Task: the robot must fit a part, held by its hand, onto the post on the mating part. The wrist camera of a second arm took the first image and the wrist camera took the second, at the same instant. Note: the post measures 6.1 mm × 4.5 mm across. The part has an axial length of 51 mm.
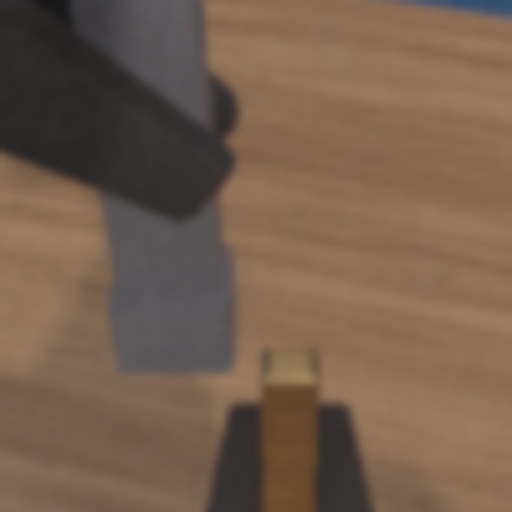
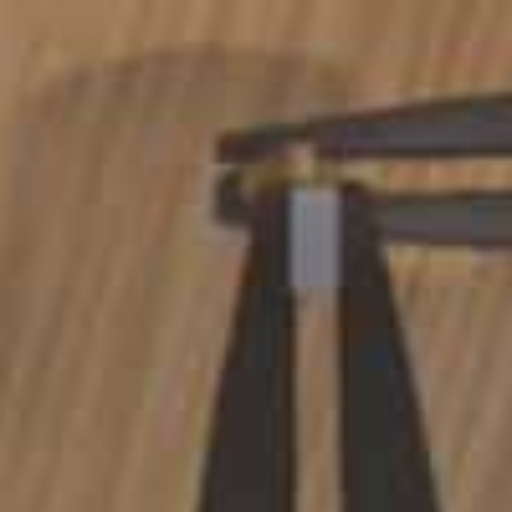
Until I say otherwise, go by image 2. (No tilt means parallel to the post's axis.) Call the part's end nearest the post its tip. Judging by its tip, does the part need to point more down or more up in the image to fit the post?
down
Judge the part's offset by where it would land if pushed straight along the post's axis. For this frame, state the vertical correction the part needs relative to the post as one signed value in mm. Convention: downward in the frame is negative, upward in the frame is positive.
+11.0 mm
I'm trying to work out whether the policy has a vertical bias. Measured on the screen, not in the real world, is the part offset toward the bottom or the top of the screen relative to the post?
Bottom
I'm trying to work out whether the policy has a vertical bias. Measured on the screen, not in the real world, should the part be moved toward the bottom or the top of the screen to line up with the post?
Top
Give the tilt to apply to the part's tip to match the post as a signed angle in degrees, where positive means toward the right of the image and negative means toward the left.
-13°
